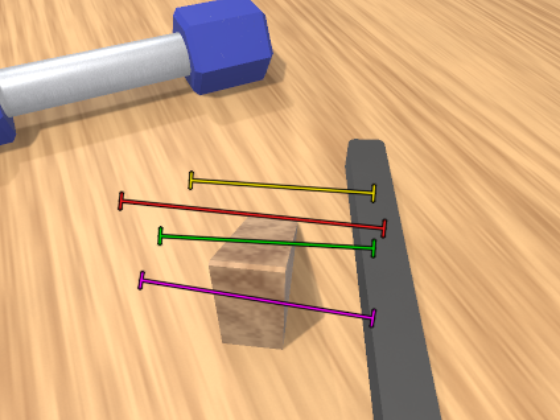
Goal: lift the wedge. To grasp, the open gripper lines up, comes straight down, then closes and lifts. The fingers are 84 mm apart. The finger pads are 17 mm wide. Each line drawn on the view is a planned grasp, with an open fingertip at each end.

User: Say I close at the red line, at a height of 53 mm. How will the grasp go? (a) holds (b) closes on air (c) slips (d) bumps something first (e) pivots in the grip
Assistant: b
